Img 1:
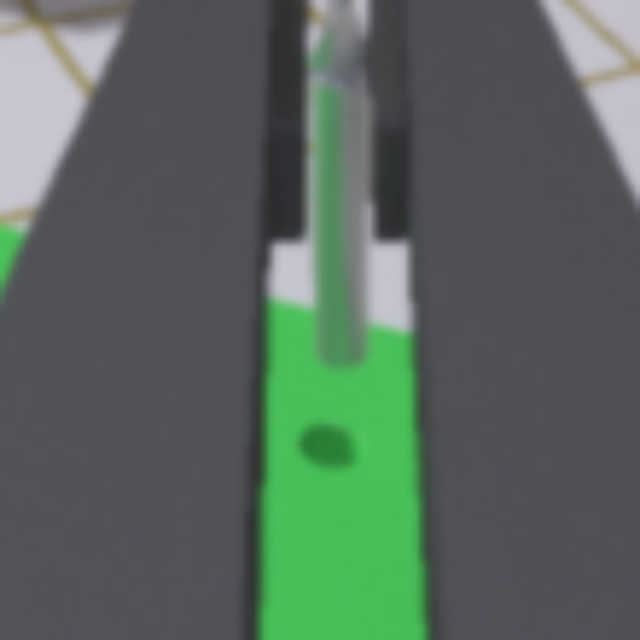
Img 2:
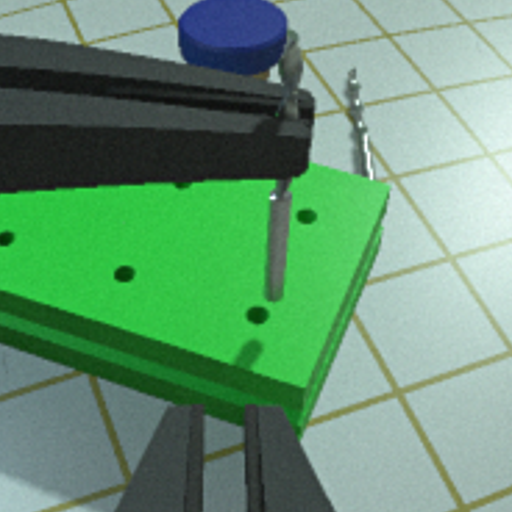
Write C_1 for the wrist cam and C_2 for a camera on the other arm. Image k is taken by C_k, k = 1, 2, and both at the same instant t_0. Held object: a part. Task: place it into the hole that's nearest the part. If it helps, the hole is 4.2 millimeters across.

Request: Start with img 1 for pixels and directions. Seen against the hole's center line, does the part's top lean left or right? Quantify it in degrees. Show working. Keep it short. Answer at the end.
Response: Leading end at x=341, y=355
20 mm back along its center line: x=339, y=109
If it were straight, that would be at x=379, y=113
The difference has a component of 40.2 px left
At about 16.53 px/mm, that's 40.2 / 16.53 = 2.4 mm
Its top leans asin(2.4 / 20) = 7° that way, so its leading end points right
So: left, 7 deg

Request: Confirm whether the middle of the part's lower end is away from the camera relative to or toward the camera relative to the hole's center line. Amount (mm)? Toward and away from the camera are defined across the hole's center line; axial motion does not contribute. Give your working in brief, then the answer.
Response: Img 1: leading end at x=341, y=355, hole at x=331, y=445
Img 2: leading end at x=273, y=296, hole at x=257, y=315
Let g be the gap along the axis, d the offset away from img 1's camera, and s the offset to the right in img 1
s ≈ -0.3 mm
In img 1 it looks 6.0 mm out along the axis: 0.71 g + 0.7 d = 6.0
In img 2 it looks 2.7 mm across the axis (right is positive): 0.98 d - 0.21 s = 2.7
Solving: g = 5.8 mm, d = 2.7 mm
So: away, 2.7 mm
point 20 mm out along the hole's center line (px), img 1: x=368, y=214
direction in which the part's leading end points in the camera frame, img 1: [-0.01, 0.89, 0.46]
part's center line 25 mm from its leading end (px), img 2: x=281, y=183
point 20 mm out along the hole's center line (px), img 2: x=259, y=240
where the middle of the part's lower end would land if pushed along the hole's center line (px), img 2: x=272, y=316
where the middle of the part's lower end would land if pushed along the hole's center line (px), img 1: x=331, y=417

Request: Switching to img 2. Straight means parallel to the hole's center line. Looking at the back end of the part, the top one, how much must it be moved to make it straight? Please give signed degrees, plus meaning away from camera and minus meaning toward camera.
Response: -7°
